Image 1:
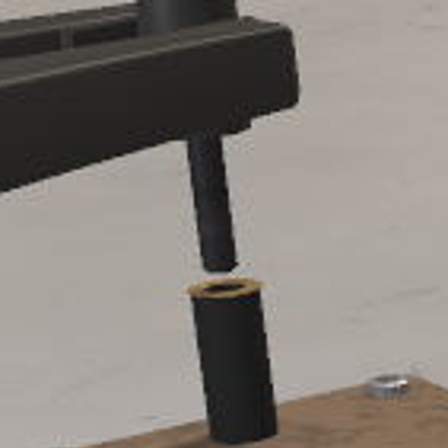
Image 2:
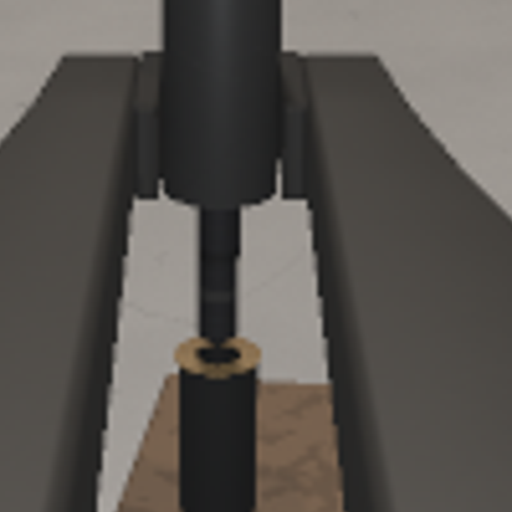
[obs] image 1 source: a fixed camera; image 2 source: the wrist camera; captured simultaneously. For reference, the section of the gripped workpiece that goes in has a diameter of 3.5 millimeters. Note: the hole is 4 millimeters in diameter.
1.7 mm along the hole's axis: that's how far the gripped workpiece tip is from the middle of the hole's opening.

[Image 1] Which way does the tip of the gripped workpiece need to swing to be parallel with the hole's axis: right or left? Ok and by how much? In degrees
0 degrees
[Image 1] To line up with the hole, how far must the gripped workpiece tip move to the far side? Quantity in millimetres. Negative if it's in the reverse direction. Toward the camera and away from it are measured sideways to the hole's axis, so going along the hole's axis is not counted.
0.1
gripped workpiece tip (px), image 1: (220, 271)
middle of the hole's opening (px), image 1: (224, 288)
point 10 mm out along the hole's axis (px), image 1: (211, 187)
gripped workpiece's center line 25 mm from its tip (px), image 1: (187, 15)
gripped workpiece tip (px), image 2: (217, 337)
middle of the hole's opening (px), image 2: (217, 354)
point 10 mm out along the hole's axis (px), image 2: (217, 249)
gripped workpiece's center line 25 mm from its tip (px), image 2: (220, 61)
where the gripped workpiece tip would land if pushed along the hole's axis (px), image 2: (217, 355)
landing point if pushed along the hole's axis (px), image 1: (223, 288)
